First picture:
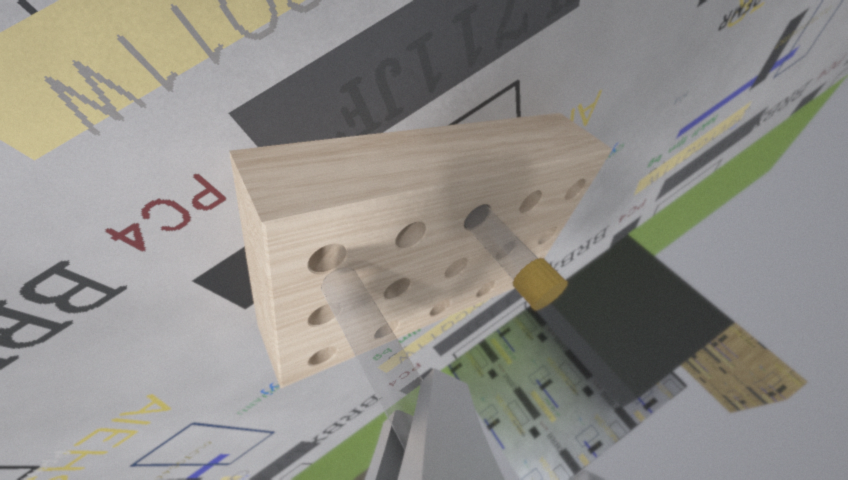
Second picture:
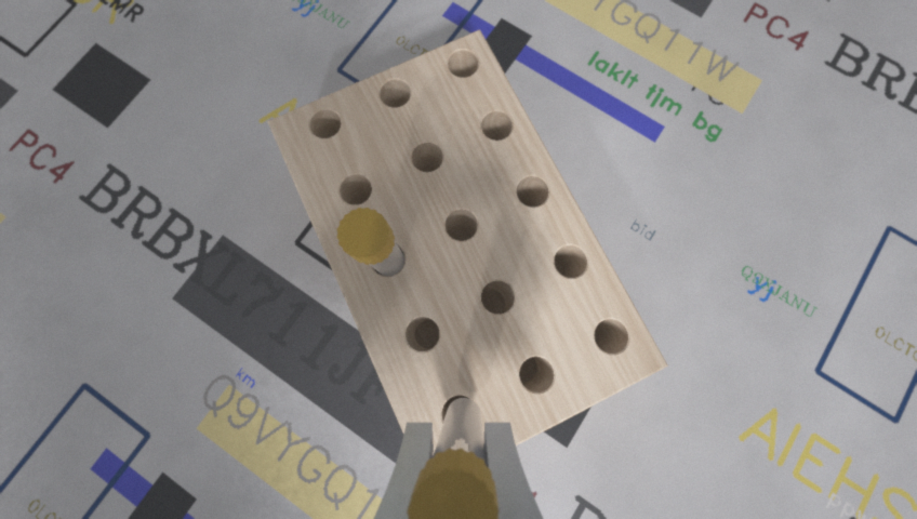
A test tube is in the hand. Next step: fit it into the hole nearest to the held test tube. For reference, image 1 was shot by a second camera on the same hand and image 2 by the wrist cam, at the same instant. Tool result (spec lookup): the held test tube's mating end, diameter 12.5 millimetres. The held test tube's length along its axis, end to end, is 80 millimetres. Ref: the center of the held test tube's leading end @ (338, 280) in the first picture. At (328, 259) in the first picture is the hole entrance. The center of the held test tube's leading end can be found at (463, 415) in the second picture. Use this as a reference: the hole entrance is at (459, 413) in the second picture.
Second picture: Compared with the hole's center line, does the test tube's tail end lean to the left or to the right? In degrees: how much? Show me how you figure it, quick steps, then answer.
Tip at (463, 415)
50 mm back along its center line: (459, 460)
If it were straight, that would be at (466, 455)
The difference has a component of 7.6 px to the left
At about 4.16 px/mm, that's 7.6 / 4.16 = 1.8 mm
Its tail end leans asin(1.8 / 50) = 2° that way, so its tip points to the right
=> 2° left
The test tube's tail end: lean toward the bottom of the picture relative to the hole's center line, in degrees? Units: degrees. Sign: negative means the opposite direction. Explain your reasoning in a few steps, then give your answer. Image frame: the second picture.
Tip at (463, 415)
50 mm back along its center line: (459, 460)
If it were straight, that would be at (466, 455)
The difference has a component of 5.0 px toward the bottom of the picture
At about 4.45 px/mm, that's 5.0 / 4.45 = 1.1 mm
Its tail end leans asin(1.1 / 50) = 1° that way, so its tip points toward the top of the picture
=> +1
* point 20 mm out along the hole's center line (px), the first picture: (353, 304)
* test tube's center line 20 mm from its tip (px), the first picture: (364, 326)
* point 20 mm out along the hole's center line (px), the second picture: (459, 425)
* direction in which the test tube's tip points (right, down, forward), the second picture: [0.04, 0.16, 0.99]
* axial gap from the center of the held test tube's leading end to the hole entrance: 8.1 mm
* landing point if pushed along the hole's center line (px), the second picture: (463, 411)
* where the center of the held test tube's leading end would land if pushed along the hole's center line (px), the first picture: (328, 262)
